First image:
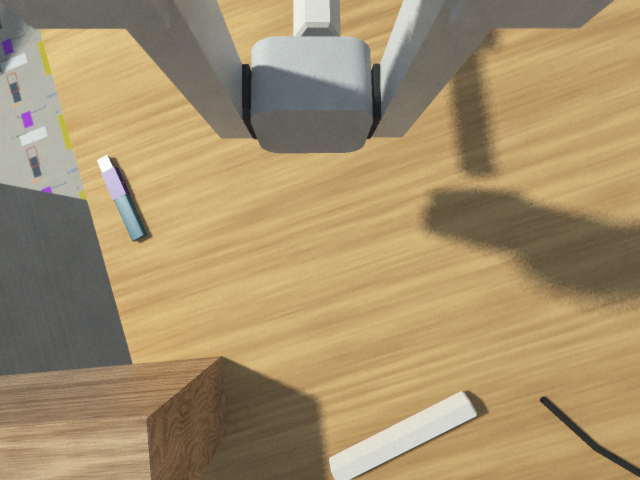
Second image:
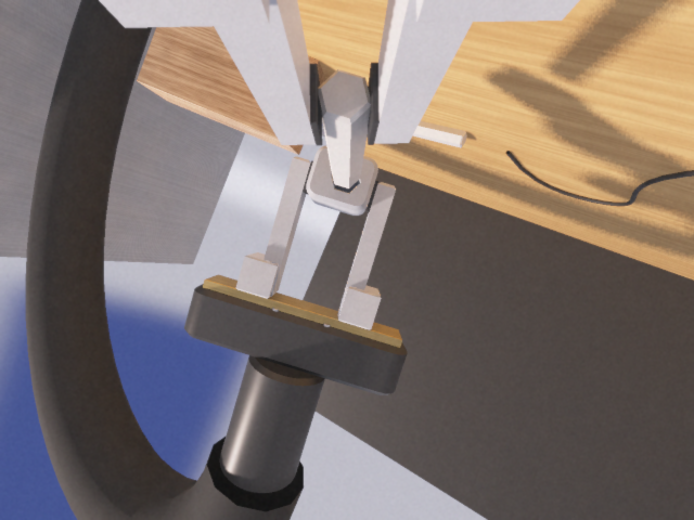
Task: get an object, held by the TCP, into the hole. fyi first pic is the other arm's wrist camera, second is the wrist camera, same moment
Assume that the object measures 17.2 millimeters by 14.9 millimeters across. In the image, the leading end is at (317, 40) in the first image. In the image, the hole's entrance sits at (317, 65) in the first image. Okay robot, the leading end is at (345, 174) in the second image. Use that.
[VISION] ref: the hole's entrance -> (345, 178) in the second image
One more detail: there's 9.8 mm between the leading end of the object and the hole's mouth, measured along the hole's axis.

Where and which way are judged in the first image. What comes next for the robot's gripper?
It's lined up and straight, so guide it straight in.

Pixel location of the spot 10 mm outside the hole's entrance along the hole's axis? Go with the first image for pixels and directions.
(317, 40)

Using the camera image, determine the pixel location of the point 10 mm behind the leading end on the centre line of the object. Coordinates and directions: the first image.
(316, 16)

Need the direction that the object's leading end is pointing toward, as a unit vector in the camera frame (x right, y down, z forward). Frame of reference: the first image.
[0.01, 0.99, -0.14]

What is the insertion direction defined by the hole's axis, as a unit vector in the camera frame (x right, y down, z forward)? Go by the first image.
[0.01, 0.99, -0.14]

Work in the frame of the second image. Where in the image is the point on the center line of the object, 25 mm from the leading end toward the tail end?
(345, 162)

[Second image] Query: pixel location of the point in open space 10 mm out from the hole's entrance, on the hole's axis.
(345, 174)

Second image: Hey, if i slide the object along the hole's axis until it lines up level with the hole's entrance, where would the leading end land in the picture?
(345, 178)

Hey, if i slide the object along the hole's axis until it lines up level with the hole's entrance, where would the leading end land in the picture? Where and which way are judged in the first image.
(317, 65)

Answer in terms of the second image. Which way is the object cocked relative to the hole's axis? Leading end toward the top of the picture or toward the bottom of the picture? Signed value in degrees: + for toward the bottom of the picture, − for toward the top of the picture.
0
